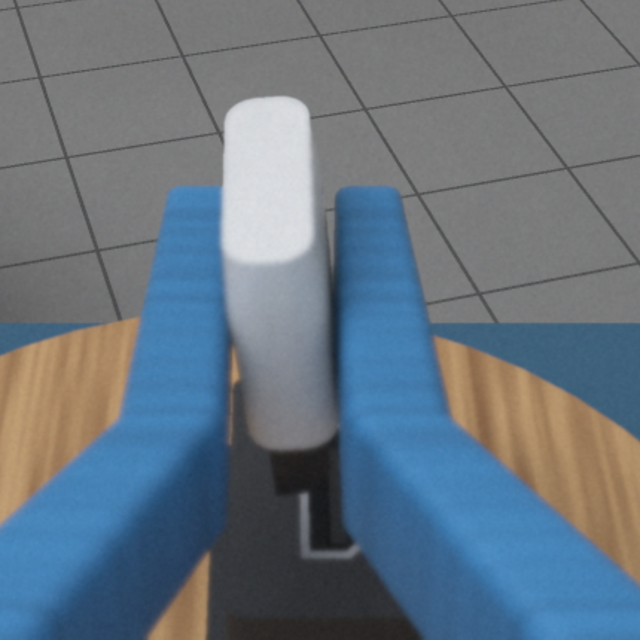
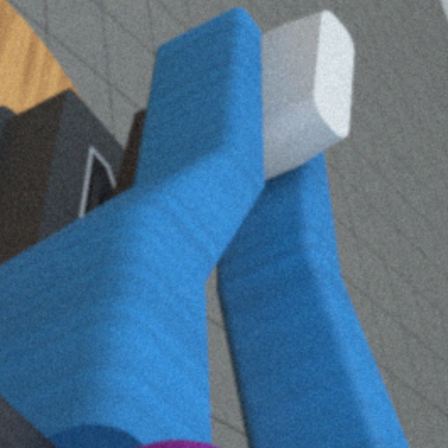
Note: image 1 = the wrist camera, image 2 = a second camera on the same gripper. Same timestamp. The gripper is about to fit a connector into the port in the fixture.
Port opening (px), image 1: [337, 487]
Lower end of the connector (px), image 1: [302, 425]
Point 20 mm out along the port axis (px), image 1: [341, 307]
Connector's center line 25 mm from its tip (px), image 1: [272, 216]
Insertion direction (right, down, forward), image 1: [0.00, 0.85, 0.52]
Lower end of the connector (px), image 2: [134, 165]
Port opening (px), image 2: [98, 204]
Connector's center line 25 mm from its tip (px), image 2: [303, 86]
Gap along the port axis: 7.3 mm
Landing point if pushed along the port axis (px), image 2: [84, 189]
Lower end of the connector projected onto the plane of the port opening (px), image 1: [301, 489]

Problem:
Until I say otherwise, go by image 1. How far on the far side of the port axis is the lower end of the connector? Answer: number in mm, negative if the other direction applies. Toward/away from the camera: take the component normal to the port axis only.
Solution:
-0.3

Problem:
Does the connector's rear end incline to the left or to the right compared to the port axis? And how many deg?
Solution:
Left, 5°

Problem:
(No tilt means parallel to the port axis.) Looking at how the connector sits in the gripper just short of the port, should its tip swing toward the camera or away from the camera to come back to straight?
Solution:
Its tip should swing 9° toward the camera.

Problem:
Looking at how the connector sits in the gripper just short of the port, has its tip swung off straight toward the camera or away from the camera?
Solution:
Its tip has swung 9° away from the camera.

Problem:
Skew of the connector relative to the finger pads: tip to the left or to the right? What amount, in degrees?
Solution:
Right, 6°

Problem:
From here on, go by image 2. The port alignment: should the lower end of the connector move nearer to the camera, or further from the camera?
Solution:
Further

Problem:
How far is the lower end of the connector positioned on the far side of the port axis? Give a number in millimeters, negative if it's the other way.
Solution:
-1.9
